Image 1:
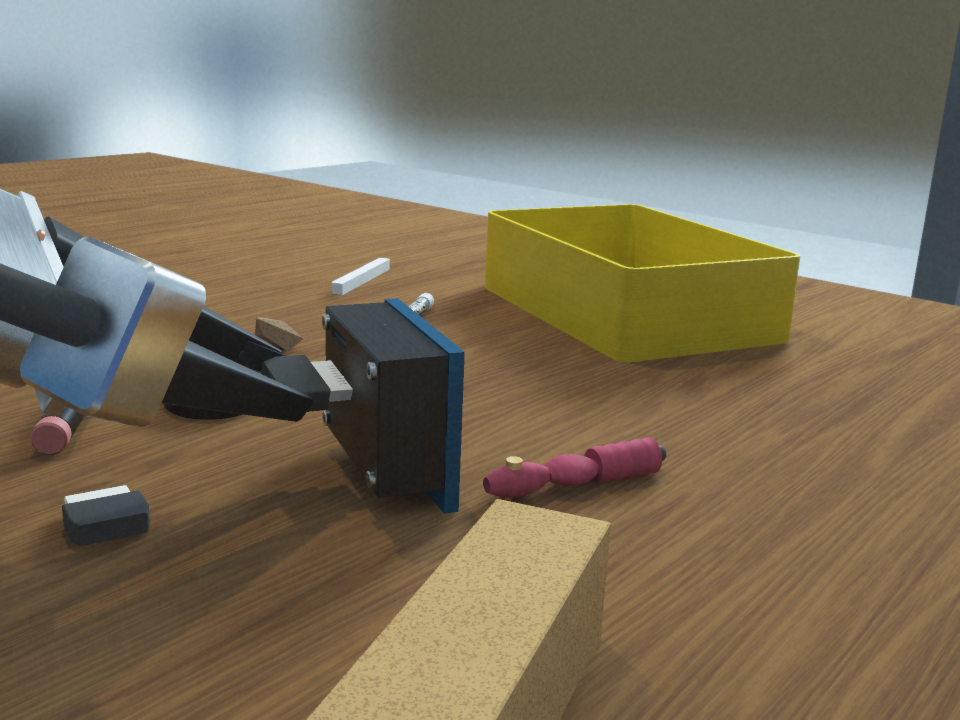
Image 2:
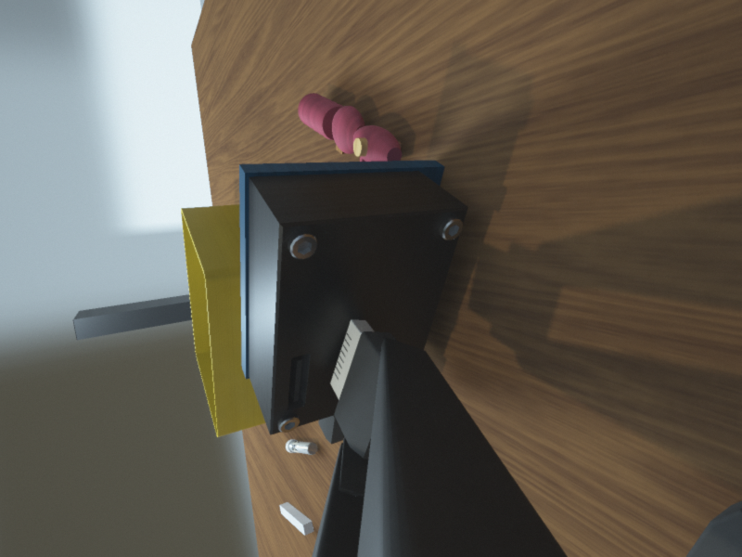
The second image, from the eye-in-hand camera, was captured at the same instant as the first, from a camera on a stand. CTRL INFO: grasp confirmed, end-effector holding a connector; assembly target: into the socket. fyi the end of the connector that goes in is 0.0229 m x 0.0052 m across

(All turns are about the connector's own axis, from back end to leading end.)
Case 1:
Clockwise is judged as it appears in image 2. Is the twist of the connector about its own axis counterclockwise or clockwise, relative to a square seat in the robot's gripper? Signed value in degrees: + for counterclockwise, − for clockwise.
+3

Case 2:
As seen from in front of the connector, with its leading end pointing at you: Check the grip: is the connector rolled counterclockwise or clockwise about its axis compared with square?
Clockwise

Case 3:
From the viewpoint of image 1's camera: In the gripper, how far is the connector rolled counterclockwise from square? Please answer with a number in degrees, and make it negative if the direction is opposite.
+3
